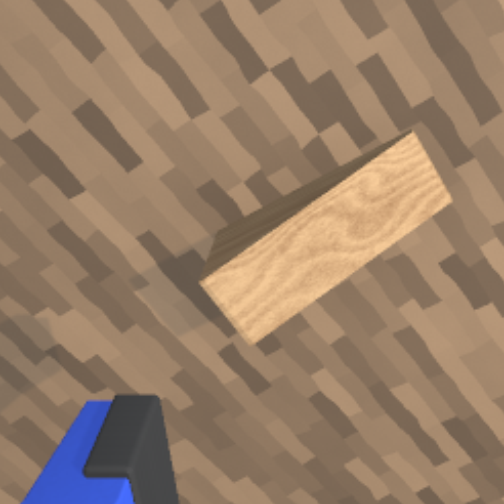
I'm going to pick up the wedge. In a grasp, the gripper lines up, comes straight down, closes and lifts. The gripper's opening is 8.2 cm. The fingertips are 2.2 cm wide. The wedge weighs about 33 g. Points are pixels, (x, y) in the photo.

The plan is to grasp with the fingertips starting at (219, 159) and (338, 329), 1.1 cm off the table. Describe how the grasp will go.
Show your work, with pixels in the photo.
Way in: clear.
The fingers overlap it by 2.3 cm from their tips.
Width at the pads: 3.0 cm
Once gripped, the pads press on it head-on.
Weight: about 33 g
Center of mass: (303, 244), 0.9 cm horizontally from the middle of where it's gripped
The pads can hold that.
Answer: It's held firmly, and lifts cleanly.
